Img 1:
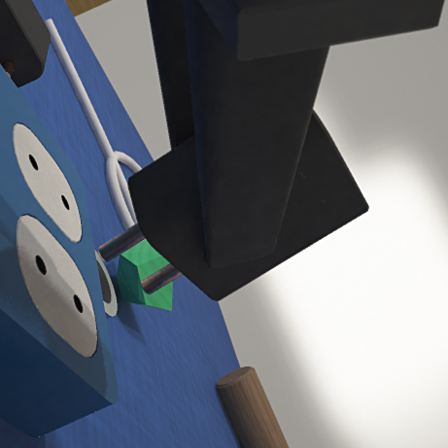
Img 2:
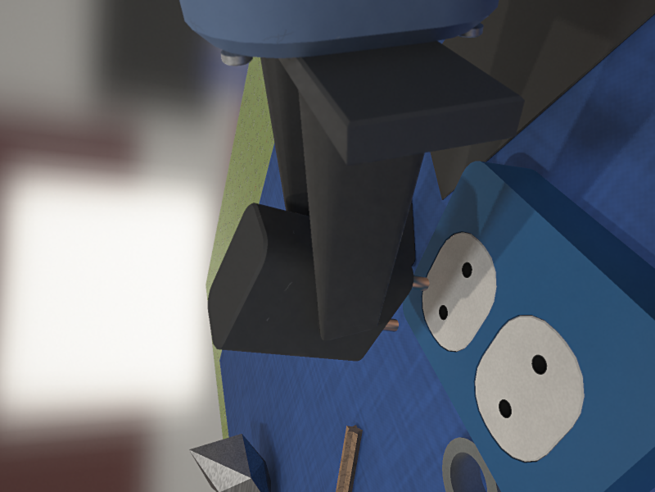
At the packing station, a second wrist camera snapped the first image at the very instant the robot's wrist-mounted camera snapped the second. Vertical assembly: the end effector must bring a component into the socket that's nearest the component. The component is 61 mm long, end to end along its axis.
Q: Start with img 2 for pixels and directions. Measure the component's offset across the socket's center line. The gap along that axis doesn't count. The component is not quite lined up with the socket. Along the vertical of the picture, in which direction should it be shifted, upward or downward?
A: Upward
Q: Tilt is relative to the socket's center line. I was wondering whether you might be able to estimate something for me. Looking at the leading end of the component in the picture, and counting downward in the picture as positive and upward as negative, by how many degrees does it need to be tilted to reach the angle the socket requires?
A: -7.1°
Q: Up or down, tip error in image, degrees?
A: Down 7.1°
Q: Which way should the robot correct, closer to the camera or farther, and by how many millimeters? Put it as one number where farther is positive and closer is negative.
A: -3.9 mm
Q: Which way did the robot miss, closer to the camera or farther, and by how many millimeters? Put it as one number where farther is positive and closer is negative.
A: +3.9 mm
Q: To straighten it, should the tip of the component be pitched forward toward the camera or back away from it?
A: The tip should be pitched forward toward the camera.
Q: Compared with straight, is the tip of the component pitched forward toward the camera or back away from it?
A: The tip is pitched back away from the camera.
